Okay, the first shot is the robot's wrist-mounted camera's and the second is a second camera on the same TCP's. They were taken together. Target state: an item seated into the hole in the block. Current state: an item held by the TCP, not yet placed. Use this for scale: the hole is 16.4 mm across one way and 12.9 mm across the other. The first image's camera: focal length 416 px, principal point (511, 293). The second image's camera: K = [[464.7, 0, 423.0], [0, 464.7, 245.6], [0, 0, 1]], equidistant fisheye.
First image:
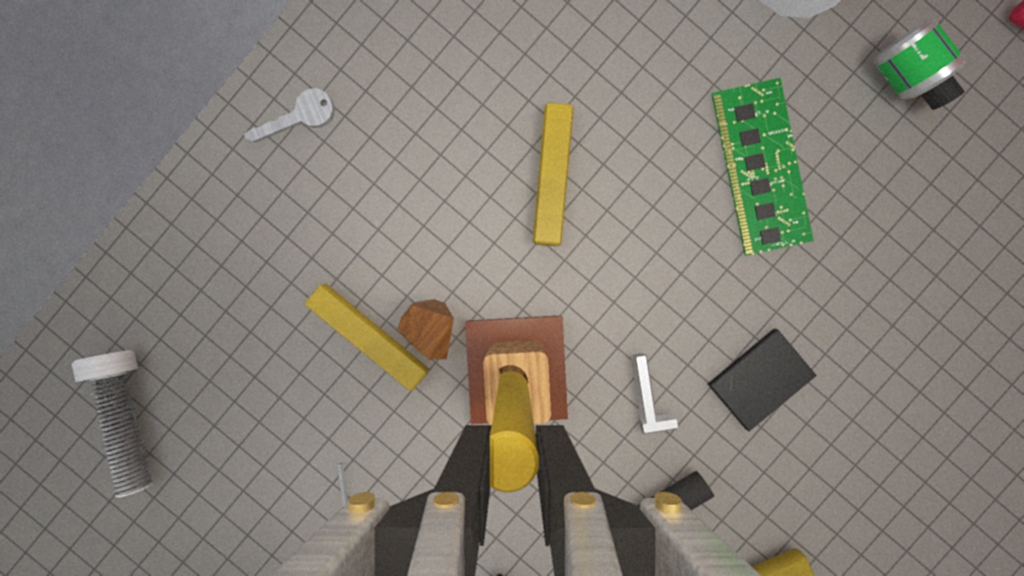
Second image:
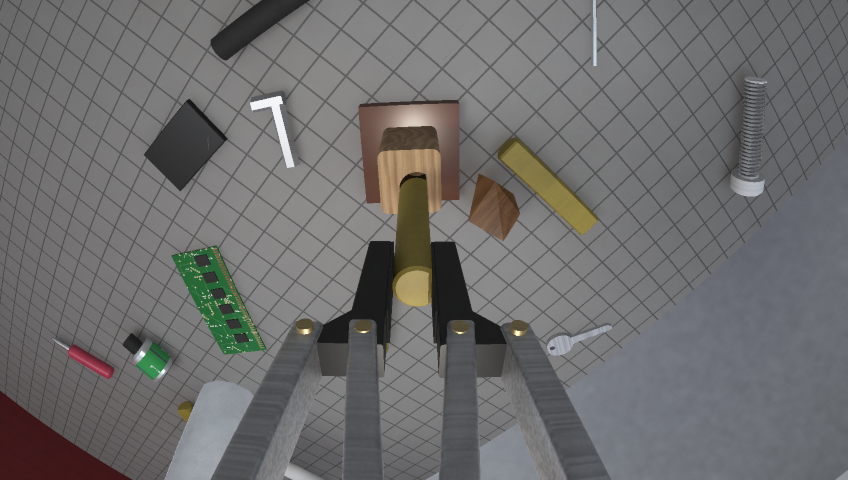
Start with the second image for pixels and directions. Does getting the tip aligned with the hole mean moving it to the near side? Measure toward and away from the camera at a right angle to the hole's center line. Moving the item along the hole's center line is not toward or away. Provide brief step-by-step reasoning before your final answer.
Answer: The second image: tip at (416, 192), hole at (416, 188)
The first image: tip at (510, 388), hole at (510, 382)
Let g be the gap along the axis, d the offset away from the second image's camera, and s the offset to the right in the second image
s ≈ -0.1 mm
In the second image it looks 2.2 mm out along the axis: 0.39 g + 0.92 d = 2.2
In the first image it looks 2.6 mm out along the axis: 0.23 g - 0.97 d + 0.06 s = 2.6
Solving: g = 7.7 mm, d = -0.9 mm
Answer: no
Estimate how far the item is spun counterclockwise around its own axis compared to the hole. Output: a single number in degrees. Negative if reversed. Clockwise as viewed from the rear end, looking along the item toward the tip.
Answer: -3
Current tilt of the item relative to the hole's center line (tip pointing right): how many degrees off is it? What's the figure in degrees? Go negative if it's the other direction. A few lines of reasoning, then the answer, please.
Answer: Tip at (416, 192)
50 mm back along its center line: (416, 247)
If it were straight, that would be at (416, 247)
The difference has a component of 0.0 px right
At about 2.74 px/mm, that's 0.0 / 2.74 = 0.0 mm
Its rear end leans asin(0.0 / 50) = 0° that way
Answer: 0
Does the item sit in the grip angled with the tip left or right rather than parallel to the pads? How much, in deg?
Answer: 0°
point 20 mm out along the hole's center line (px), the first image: (509, 394)
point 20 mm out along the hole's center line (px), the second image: (416, 205)
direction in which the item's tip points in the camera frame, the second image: [-0.02, -0.50, 0.86]
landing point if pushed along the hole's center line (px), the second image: (416, 186)
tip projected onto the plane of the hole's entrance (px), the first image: (510, 384)
